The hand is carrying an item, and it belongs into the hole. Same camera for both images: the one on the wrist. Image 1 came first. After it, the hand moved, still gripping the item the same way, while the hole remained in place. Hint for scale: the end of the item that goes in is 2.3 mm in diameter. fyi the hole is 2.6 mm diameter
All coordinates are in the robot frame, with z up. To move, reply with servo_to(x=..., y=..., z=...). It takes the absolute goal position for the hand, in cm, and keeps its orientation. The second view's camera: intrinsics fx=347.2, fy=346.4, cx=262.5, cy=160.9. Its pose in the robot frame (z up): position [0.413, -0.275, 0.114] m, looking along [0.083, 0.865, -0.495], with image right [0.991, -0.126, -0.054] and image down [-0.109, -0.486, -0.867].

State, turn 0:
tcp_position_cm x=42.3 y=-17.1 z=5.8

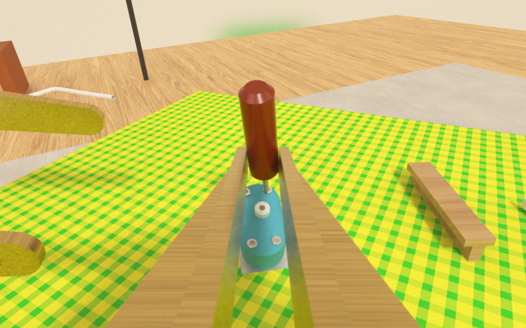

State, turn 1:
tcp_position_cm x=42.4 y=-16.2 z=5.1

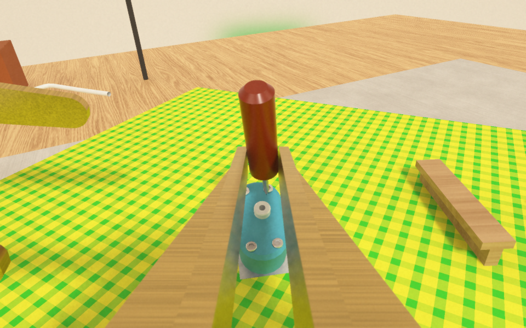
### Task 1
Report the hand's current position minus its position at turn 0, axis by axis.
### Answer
x=0.1 y=0.9 z=-0.7
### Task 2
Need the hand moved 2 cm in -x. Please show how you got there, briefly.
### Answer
Now at x=42.4 y=-16.2 z=5.1
Move by x=-2.0 y=0.0 z=0.0
x: 42.4 - 2.0 = 40.4
y: -16.2 + 0.0 = -16.2
z: 5.1 + 0.0 = 5.1
=> servo_to(x=40.4, y=-16.2, z=5.1)
